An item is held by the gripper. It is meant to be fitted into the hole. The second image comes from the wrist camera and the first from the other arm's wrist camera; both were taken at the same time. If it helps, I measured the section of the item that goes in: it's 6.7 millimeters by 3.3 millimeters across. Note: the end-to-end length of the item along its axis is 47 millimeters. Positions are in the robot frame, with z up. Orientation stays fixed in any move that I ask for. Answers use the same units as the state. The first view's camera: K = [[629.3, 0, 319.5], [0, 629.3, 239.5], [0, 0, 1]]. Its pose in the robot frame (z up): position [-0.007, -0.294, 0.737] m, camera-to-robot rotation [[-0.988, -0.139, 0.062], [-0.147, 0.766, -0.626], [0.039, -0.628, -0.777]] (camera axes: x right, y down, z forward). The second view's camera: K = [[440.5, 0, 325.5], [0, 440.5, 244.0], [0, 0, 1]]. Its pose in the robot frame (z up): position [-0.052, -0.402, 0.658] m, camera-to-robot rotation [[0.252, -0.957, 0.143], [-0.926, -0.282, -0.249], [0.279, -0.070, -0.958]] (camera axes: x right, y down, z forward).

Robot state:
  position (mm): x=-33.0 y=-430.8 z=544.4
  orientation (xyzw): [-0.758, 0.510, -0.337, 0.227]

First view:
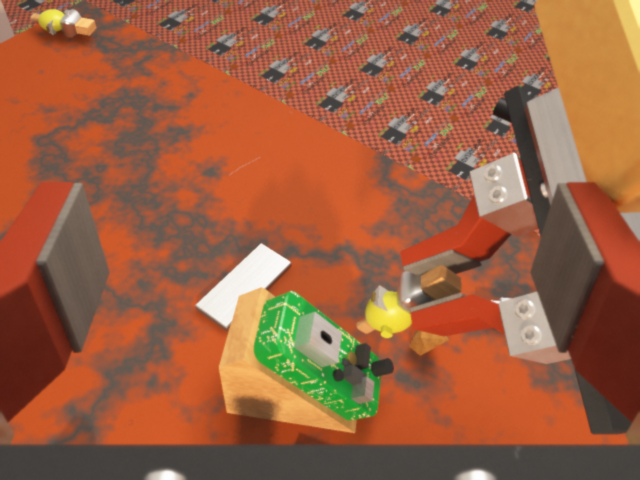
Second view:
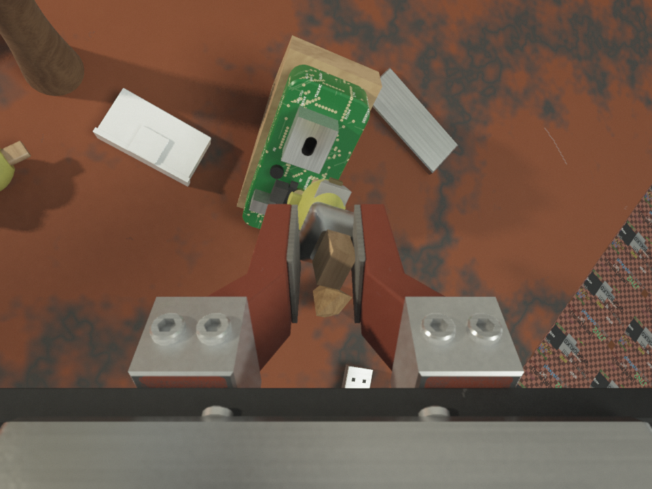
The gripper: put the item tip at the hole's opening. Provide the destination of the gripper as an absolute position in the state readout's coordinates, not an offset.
x=-19.1 y=-425.9 z=541.3
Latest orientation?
[-0.758, 0.510, -0.337, 0.227]
